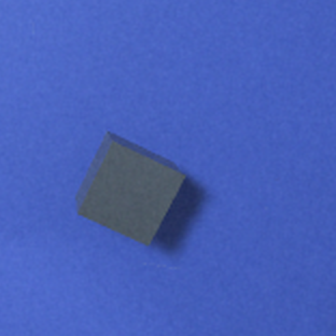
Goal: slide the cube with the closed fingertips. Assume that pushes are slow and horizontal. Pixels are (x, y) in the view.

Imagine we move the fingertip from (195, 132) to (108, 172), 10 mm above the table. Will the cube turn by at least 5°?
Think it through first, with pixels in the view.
In the view, it goes mostly left.
The center of mass is at (127, 186).
The push's line passes above the center of mass.
Pushing left, above the center of mass, turns it counterclockwise.
Answer: Yes
